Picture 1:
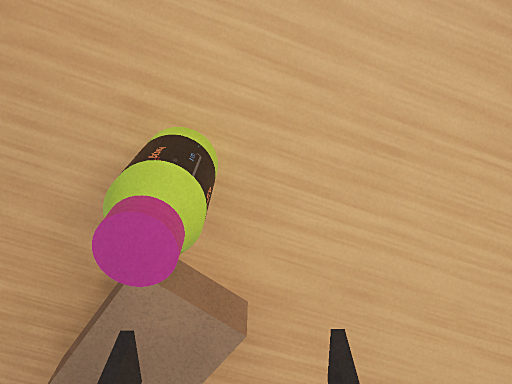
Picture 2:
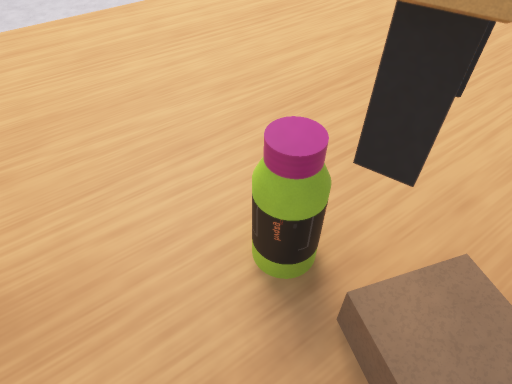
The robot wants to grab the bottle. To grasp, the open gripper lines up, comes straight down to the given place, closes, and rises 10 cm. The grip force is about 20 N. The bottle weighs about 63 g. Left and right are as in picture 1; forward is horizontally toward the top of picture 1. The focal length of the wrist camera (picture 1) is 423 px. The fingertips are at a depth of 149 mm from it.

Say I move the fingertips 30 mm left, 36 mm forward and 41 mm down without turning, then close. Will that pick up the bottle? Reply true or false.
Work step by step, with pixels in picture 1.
Open fingertips: (82, 213) and (245, 211)
Their height above the table: 50 mm
Way in: clear.
The fingers overlap it by 38 mm from their tips.
Width at the pads: 37 mm
Once gripped, the pads press on it head-on.
Weight: about 63 g
Center of mass: (165, 193), 4 mm horizontally from the middle of where it's gripped
The pads can hold that.
Answer: true

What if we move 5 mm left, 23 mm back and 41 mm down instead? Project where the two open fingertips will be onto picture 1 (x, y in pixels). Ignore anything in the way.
(155, 328) and (299, 326)

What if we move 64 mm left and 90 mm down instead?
(65, 232) and (186, 231)

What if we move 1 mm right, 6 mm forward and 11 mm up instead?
(132, 365) and (338, 363)

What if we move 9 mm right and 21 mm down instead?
(175, 315) and (343, 314)
